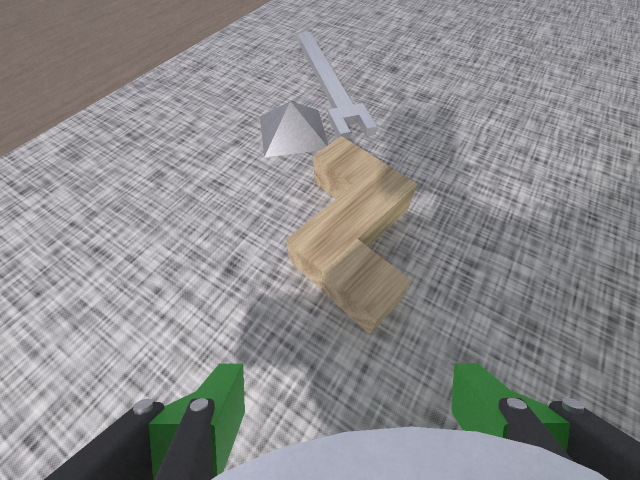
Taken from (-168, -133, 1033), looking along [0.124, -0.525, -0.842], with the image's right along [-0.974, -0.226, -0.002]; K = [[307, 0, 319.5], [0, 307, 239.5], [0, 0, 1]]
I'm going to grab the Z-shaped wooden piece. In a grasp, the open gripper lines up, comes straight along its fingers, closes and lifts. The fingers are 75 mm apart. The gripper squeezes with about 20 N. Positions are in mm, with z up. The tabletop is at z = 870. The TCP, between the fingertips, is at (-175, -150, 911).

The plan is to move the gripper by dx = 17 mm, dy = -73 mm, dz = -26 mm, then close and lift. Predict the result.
It's held firmly, and lifts cleanly.
